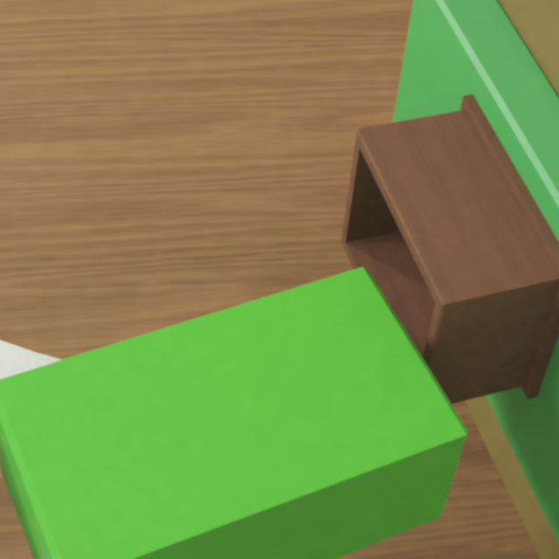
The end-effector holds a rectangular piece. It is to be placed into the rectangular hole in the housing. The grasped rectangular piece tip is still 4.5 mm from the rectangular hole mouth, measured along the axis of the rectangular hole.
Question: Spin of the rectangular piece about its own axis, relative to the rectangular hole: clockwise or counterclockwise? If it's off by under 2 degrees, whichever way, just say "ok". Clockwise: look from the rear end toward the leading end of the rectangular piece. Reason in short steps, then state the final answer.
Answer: Across its leading end, its midline runs from (362, 315) to (455, 470)
Matched to the rectangular hole, that would run from (362, 316) to (455, 470)
So it's rolled about 0°
Final answer: ok

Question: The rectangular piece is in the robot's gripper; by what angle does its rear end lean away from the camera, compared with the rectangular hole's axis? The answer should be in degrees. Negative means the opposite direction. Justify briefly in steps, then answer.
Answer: Leading end at (407, 390)
50 mm back along its center line: (154, 478)
If it were straight, that would be at (144, 453)
The difference has a component of 2.7 px closer to the camera
At about 0.77 px/mm, that's 2.7 / 0.77 = 3.5 mm
Its rear end leans asin(3.5 / 50) = 4° that way, so its leading end points farther from the camera
Final answer: -4

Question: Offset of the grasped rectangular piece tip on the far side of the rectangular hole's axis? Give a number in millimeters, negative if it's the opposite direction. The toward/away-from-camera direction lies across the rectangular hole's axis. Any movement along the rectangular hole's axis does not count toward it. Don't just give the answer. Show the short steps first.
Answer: Leading end at (407, 390), rectangular hole at (386, 270)
Gap along the axis ≈ 4.5 mm
Pushed straight in, it lands at (429, 384)
Its miss has a component of 16.4 px closer to the camera
Scale that way ≈ 1.66 px/mm
Offset = 16.4 / 1.66 = 9.9 mm
Final answer: -9.9

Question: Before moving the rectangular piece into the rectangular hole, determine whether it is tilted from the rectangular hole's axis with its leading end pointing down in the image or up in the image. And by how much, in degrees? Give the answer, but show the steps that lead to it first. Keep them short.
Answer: Leading end at (407, 390)
50 mm back along its center line: (154, 478)
If it were straight, that would be at (144, 453)
The difference has a component of 26.1 px down in the image
At about 5.76 px/mm, that's 26.1 / 5.76 = 4.5 mm
Its rear end leans asin(4.5 / 50) = 5° that way, so its leading end points up in the image
Final answer: Up, 5 degrees

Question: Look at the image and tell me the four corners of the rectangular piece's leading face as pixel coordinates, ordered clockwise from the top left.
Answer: (370, 273), (468, 430), (444, 507), (355, 355)

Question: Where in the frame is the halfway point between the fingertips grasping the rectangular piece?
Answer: (108, 497)

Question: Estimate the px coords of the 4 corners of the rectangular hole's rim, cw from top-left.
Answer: (359, 147), (435, 302), (414, 393), (345, 242)

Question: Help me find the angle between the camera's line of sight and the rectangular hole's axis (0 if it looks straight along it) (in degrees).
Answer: 72 degrees

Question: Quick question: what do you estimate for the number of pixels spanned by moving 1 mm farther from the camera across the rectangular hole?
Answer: 1.6

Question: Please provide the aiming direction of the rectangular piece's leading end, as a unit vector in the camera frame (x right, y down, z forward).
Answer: [0.89, -0.27, 0.37]

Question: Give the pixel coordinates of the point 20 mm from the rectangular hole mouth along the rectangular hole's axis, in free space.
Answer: (289, 290)
